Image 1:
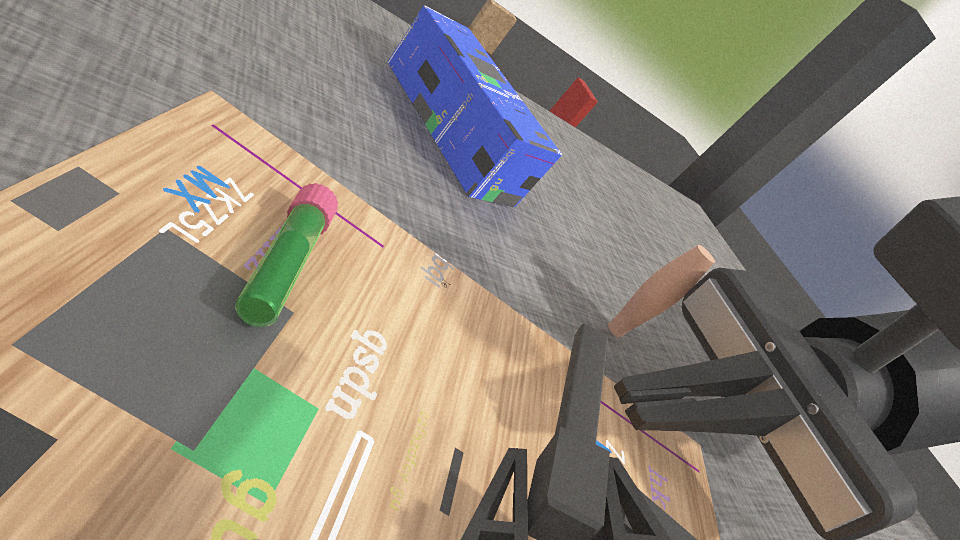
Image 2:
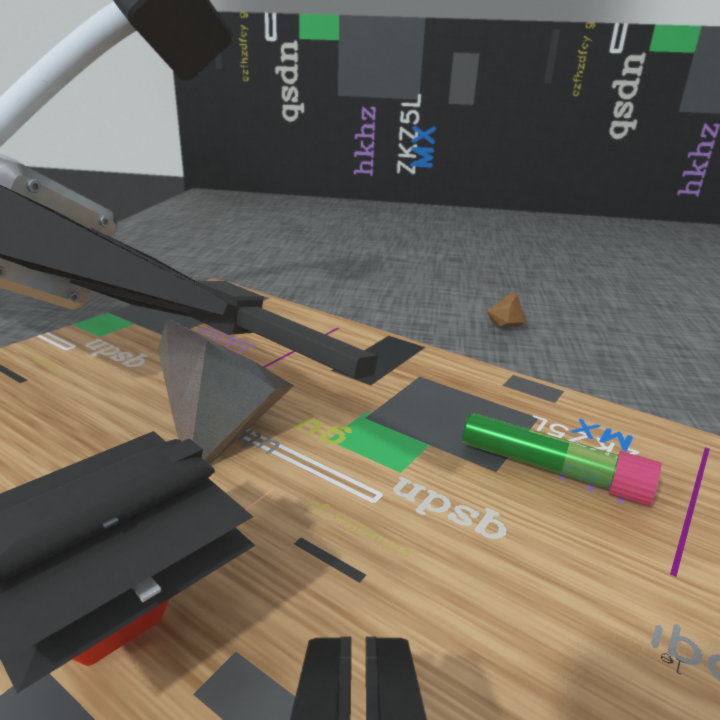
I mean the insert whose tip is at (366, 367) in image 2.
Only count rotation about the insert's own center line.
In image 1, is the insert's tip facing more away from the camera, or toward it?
away

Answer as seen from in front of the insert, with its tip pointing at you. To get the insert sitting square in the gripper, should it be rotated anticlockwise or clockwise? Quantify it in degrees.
clockwise, 20 degrees

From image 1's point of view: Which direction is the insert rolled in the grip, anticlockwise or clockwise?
clockwise

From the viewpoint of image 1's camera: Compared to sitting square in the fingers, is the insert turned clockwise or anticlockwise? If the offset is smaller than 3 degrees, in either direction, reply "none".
clockwise

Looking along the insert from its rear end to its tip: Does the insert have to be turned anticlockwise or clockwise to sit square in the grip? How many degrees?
anticlockwise, 20 degrees
